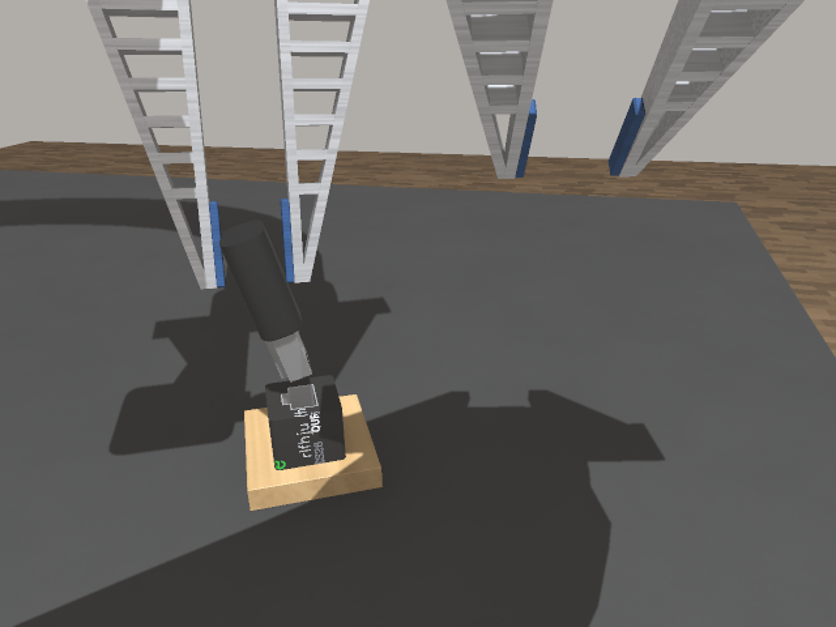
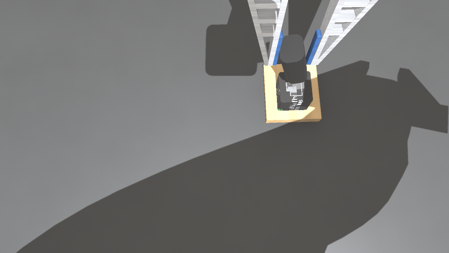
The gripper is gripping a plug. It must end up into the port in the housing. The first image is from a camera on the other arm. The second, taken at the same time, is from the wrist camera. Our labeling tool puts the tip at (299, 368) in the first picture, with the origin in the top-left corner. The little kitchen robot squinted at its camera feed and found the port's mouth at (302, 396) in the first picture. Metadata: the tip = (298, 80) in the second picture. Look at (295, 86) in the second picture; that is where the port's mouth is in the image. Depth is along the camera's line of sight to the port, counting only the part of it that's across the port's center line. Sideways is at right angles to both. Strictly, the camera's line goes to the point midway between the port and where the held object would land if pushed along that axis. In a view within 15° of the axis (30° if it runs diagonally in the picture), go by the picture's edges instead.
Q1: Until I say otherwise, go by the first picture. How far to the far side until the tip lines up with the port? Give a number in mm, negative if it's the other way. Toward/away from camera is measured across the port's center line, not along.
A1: -0.2
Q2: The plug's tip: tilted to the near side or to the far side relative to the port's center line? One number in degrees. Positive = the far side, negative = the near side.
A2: +2
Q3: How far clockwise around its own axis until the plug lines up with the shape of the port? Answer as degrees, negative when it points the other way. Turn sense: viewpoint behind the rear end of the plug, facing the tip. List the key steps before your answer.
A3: Across its tip, its midline runs from (285, 374) to (313, 363)
Matched to the port, that would run from (285, 374) to (313, 363)
So it's rolled about 0°
Answer: 0
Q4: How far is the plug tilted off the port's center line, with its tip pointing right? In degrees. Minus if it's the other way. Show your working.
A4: Tip at (299, 368)
30 mm back along its center line: (261, 280)
If it were straight, that would be at (289, 272)
The difference has a component of 28.4 px left
At about 3.75 px/mm, that's 28.4 / 3.75 = 7.6 mm
Its rear end leans asin(7.6 / 30) = 15° that way, so its tip points right
Answer: +15
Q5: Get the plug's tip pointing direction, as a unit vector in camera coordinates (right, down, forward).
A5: [0.26, 0.84, 0.48]
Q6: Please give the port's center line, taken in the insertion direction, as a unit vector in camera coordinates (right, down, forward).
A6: [0.02, 0.91, 0.41]
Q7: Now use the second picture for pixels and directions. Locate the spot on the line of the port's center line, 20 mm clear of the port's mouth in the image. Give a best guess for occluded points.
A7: (301, 73)
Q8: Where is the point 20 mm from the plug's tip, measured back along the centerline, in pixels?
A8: (295, 68)
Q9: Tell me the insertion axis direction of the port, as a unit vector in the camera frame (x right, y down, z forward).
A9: [0.05, 0.26, 0.96]
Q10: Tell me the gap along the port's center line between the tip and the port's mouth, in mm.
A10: 9.4 mm
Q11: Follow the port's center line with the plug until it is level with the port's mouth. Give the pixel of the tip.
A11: (295, 86)
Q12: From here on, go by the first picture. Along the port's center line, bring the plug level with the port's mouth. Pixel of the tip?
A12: (302, 396)
